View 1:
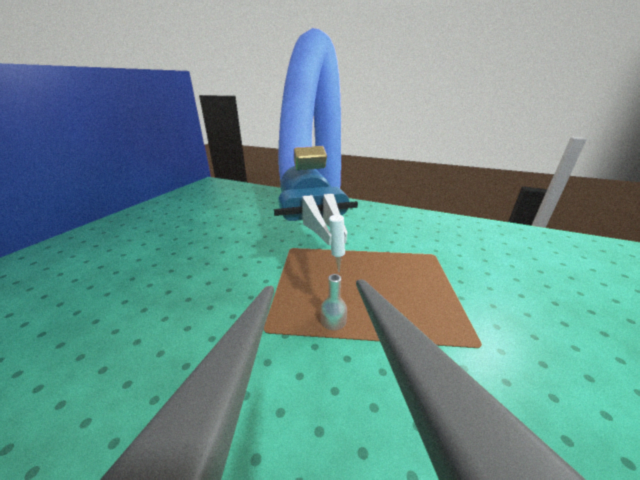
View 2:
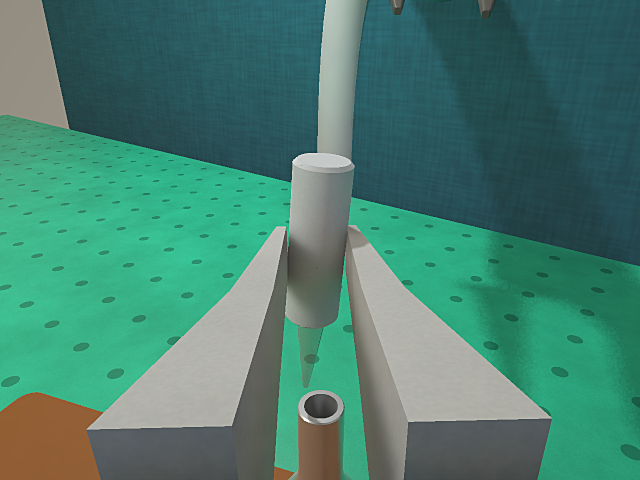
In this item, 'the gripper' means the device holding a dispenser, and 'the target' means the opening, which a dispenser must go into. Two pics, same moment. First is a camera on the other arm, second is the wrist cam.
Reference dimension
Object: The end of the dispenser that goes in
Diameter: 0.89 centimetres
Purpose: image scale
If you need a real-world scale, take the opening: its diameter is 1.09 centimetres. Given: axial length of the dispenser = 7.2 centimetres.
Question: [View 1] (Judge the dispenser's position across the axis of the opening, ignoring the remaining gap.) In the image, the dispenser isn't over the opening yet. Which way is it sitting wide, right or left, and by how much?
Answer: Right, 5 mm
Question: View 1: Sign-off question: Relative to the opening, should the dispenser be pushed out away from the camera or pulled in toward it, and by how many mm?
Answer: In toward the camera, 1 mm
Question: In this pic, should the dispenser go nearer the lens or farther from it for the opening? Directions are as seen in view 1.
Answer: Nearer
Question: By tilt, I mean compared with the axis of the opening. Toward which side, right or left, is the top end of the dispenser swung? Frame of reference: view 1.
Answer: left
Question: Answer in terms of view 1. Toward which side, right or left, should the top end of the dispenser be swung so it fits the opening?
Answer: right
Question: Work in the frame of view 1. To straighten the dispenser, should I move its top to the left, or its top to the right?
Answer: Top to the right
